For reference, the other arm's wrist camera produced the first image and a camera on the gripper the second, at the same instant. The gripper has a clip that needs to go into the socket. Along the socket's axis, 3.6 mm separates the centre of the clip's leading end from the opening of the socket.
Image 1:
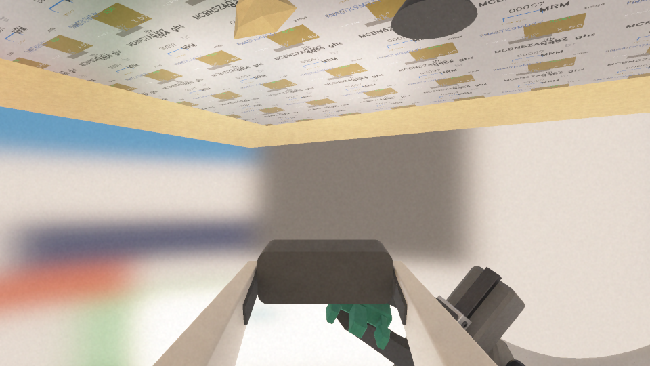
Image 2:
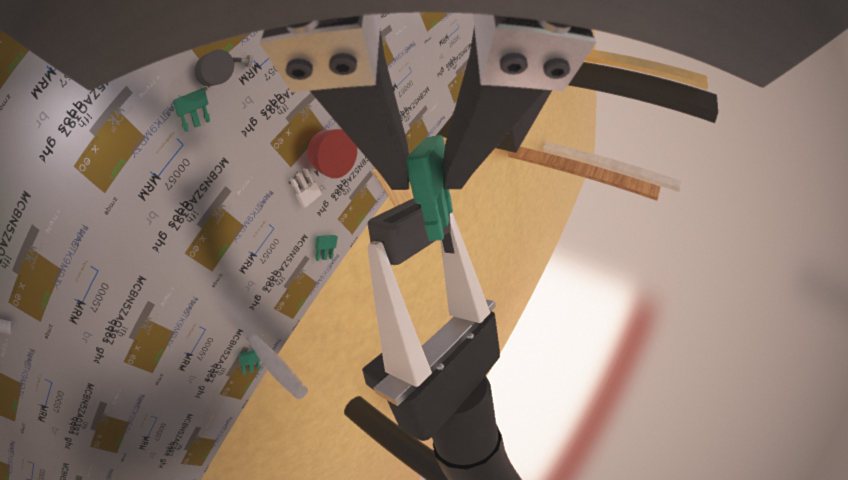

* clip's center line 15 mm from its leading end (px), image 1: (357, 312)
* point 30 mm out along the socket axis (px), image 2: (403, 156)
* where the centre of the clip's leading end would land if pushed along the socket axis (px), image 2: (442, 231)
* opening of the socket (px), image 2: (408, 211)
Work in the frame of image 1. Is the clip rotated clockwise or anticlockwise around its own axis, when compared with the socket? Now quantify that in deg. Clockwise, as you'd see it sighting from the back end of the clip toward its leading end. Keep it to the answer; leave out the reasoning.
26.1° anticlockwise
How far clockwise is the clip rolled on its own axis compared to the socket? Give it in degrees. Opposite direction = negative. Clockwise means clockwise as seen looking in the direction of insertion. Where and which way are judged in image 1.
-26.1
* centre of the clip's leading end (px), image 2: (441, 224)
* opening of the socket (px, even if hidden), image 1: (334, 266)
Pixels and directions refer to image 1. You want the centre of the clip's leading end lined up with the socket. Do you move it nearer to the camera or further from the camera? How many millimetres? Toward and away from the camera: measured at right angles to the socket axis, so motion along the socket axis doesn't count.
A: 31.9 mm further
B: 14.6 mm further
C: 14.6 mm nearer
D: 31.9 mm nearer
D
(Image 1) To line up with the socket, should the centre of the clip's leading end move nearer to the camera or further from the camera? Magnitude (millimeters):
31.9 mm nearer
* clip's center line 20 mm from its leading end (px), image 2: (433, 183)
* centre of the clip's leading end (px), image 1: (357, 330)
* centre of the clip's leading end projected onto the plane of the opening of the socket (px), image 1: (358, 334)
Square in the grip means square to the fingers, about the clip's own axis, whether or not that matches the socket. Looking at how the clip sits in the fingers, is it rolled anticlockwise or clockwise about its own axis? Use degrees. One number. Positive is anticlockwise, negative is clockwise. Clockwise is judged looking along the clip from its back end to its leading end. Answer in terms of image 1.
-13.3
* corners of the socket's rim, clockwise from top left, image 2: (382, 220), (423, 200), (432, 202), (391, 223)
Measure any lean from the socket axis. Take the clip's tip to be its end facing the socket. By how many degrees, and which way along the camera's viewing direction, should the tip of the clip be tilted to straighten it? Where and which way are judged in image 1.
4.6° toward the camera
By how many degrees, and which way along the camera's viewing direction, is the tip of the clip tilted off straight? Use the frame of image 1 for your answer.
4.6° away from the camera
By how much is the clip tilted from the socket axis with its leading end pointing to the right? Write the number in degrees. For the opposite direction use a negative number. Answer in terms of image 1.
-6.1
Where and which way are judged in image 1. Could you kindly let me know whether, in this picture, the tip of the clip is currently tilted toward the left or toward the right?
The tip is tilted toward the left.
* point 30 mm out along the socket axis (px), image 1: (333, 249)
